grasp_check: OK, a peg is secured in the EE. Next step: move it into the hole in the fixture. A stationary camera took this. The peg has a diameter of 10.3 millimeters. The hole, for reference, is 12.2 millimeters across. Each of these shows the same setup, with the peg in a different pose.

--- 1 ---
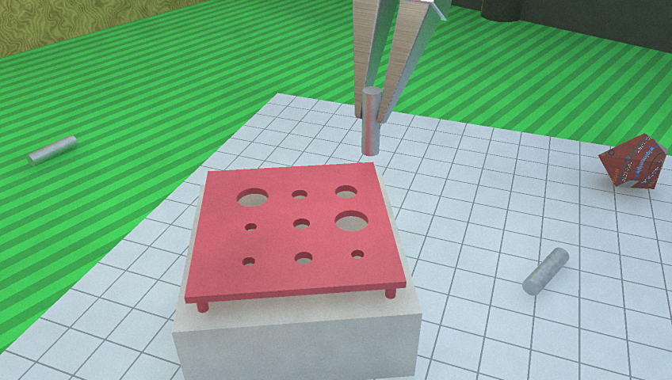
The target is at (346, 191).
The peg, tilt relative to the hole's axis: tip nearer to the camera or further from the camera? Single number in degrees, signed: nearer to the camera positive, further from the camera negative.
0
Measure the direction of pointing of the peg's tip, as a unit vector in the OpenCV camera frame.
[0.01, 0.81, 0.58]

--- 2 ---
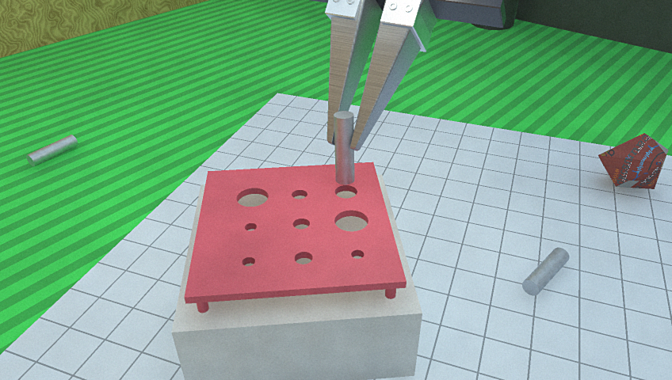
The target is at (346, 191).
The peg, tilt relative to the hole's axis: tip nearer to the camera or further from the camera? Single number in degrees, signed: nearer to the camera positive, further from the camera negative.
5
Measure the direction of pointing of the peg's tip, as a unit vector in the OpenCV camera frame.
[0.03, 0.86, 0.51]

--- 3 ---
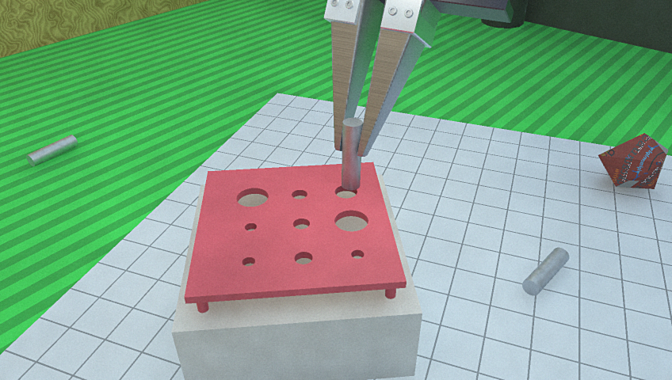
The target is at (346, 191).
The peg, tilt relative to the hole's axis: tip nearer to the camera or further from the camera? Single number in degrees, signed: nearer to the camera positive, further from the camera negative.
2
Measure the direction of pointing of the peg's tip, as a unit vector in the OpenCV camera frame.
[-0.01, 0.83, 0.55]

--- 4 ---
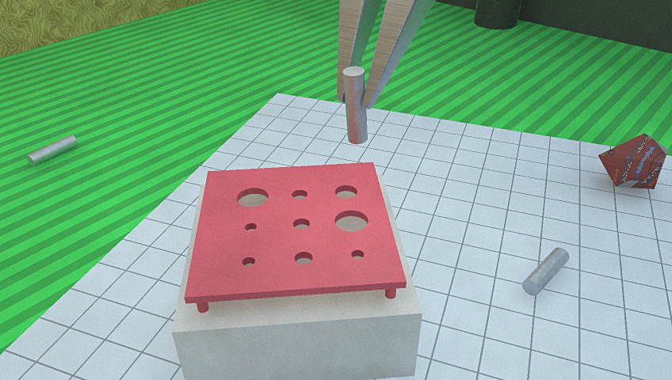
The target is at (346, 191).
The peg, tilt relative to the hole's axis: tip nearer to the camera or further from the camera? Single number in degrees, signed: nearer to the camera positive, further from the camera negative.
-3
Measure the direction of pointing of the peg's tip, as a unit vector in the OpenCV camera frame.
[0.08, 0.78, 0.62]
